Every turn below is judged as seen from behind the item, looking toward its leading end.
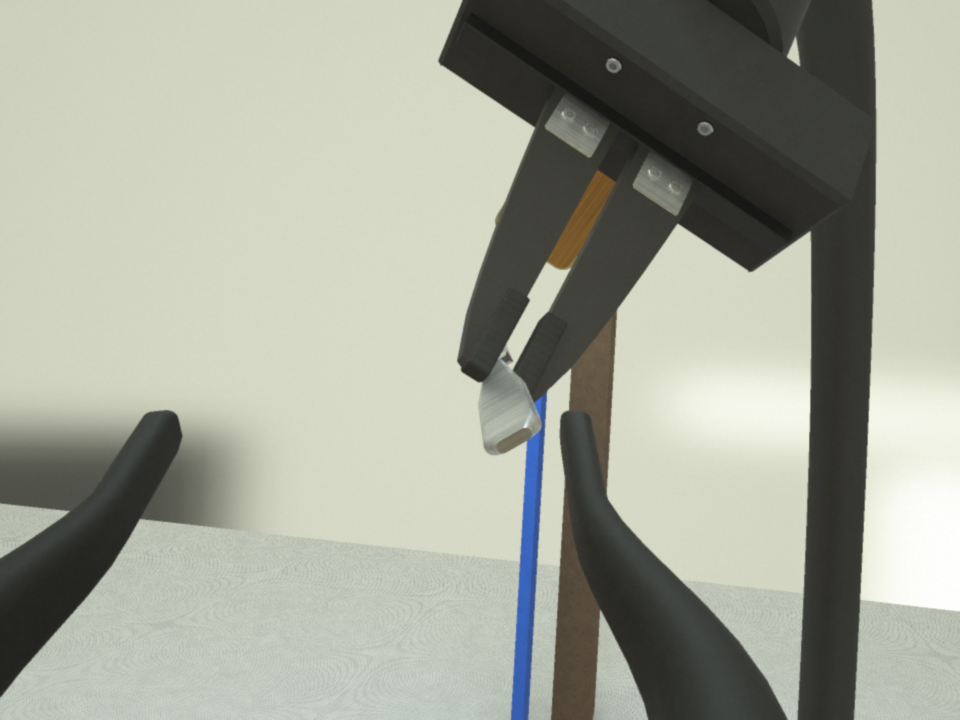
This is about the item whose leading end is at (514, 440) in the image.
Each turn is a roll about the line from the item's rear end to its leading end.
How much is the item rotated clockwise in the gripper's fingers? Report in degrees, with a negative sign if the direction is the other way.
-27
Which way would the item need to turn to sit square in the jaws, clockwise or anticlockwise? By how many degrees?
27° clockwise
